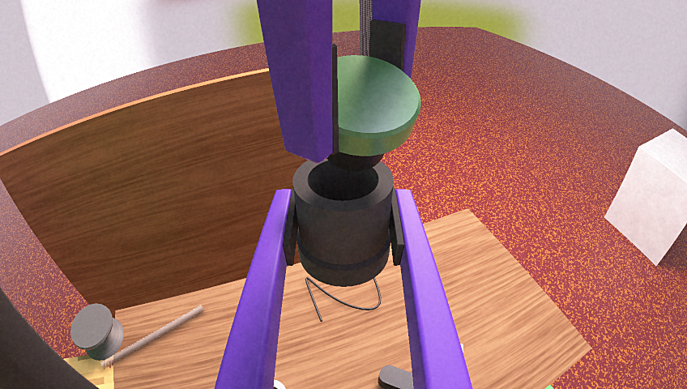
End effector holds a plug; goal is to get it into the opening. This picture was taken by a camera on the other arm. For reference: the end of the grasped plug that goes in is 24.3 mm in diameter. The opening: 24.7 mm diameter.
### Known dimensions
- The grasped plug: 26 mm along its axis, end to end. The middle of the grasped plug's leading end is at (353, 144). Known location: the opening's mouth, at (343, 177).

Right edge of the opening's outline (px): (378, 177)
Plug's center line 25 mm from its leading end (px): (362, 90)
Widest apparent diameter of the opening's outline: 71 px
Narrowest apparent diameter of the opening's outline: 42 px
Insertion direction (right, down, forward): [0.01, 0.78, 0.63]
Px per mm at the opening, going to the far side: 1.7
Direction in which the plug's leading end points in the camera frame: [-0.08, 0.48, 0.87]
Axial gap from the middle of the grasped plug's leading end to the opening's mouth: 10.5 mm
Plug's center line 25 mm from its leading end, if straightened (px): (353, 74)
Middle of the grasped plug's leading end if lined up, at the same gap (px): (342, 152)
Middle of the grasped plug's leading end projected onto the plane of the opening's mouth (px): (353, 169)

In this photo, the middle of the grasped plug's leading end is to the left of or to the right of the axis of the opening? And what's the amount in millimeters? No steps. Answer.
Right, 3.5 mm

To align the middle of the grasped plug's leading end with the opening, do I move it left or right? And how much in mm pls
Left, 3.5 mm

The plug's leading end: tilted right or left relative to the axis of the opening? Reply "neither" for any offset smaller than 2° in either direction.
Left

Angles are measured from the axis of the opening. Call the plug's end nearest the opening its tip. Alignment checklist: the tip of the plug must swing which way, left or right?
right

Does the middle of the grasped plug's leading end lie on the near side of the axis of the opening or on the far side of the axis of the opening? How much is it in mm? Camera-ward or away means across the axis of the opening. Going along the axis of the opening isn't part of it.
Far side, 5.0 mm

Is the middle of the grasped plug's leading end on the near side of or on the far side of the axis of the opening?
Far side

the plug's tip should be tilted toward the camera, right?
yes

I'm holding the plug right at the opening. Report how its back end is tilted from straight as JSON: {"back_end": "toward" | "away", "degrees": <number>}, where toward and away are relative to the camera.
{"back_end": "toward", "degrees": 22}
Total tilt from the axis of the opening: 23°
